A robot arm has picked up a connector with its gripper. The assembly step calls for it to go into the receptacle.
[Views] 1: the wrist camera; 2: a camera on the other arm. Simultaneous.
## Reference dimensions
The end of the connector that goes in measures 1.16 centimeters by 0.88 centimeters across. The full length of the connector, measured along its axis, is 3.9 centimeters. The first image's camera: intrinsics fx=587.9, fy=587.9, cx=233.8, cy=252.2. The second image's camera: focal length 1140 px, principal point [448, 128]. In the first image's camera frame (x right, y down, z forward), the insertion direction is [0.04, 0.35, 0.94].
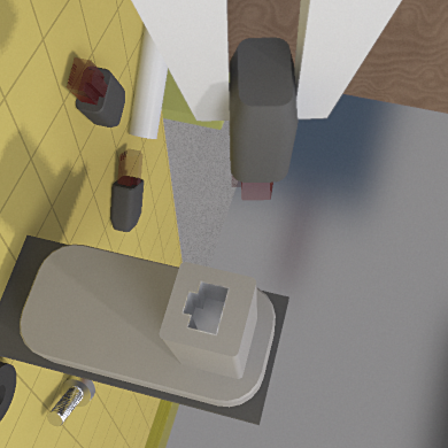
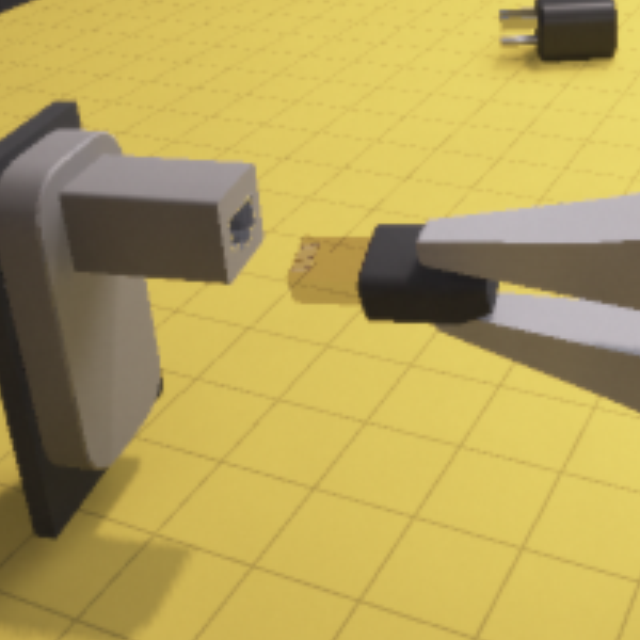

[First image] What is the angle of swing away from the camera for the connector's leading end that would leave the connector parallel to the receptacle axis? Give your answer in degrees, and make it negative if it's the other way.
-1

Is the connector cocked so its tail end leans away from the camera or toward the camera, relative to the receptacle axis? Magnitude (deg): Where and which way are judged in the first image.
toward, 1°

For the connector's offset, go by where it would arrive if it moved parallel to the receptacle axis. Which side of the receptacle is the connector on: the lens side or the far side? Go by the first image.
the far side

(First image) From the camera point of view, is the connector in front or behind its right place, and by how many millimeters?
Behind, 22.5 mm

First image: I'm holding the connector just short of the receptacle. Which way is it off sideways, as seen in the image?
Right.

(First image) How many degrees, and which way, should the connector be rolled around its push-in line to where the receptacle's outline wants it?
16° clockwise.

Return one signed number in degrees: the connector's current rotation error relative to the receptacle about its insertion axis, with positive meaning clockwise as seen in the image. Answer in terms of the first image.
-16

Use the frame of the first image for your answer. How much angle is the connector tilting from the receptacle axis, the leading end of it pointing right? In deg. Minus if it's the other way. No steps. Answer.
-3

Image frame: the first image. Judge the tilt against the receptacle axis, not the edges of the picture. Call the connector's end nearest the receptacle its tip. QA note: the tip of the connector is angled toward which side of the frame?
Left

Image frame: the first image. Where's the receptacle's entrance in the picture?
[208, 307]

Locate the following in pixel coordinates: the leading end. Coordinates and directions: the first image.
[255, 177]

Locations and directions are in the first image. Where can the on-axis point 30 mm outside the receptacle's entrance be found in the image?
[195, 269]

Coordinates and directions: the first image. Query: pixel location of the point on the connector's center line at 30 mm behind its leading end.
[262, 102]

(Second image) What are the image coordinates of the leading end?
[298, 269]

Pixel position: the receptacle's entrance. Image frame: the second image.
[242, 222]

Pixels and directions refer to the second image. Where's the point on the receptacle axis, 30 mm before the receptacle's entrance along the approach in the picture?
[371, 231]

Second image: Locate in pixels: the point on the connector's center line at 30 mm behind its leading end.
[448, 274]

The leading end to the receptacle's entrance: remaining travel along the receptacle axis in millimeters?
23.4 mm

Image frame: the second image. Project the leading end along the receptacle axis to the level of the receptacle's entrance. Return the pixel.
[187, 260]

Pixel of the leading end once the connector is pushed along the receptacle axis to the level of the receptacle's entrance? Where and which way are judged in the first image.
[256, 218]
